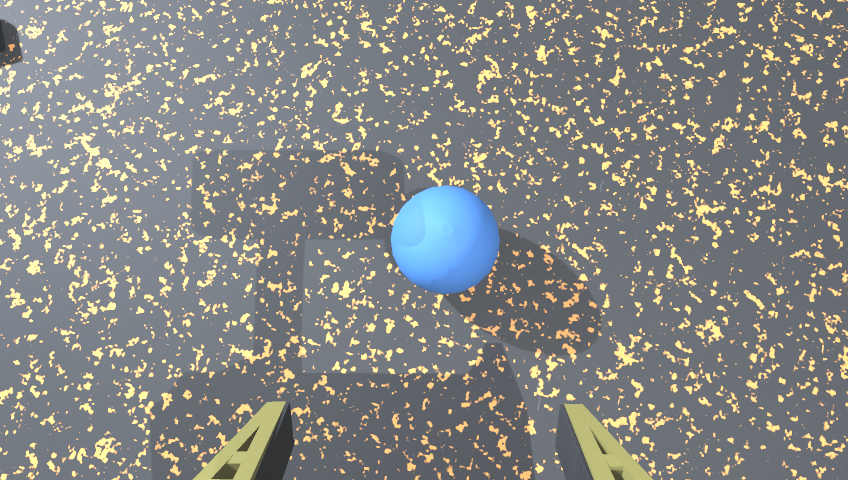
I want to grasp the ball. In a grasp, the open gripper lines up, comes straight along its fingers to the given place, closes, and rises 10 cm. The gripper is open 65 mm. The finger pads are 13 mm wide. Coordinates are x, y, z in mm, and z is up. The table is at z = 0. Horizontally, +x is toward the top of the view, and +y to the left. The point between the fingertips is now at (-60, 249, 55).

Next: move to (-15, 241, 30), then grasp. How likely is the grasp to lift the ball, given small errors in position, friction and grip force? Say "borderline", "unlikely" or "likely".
unlikely
